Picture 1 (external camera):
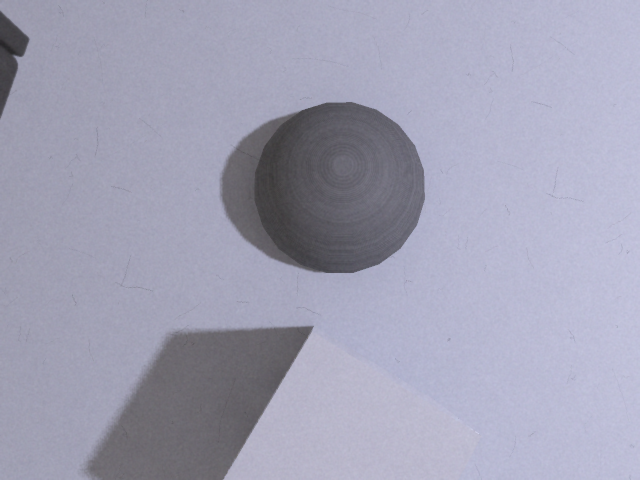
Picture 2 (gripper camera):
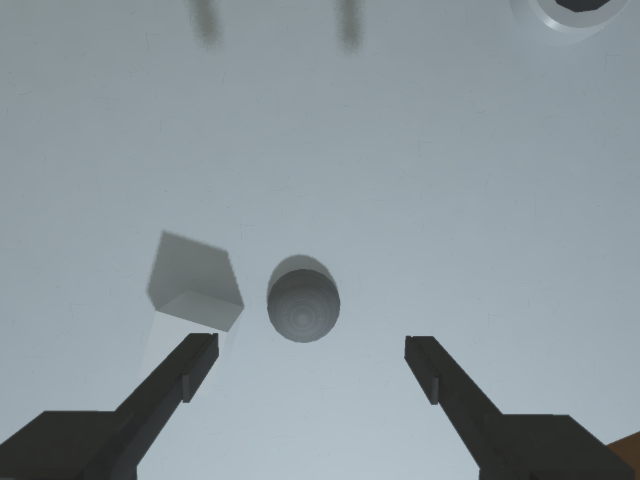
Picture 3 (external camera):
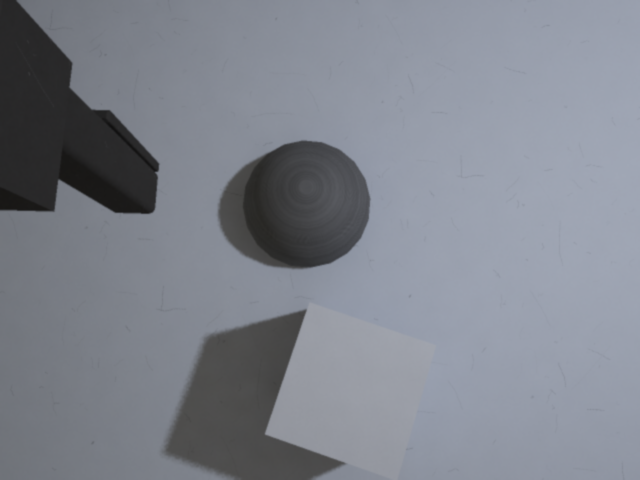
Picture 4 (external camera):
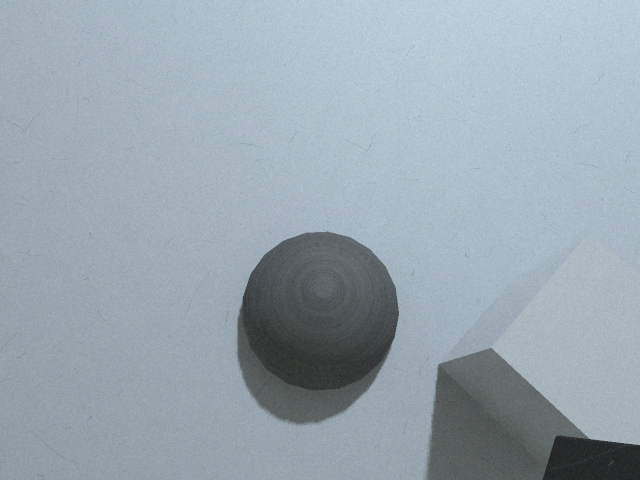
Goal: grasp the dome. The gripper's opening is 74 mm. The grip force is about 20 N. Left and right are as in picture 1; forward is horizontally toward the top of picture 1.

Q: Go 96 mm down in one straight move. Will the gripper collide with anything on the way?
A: No
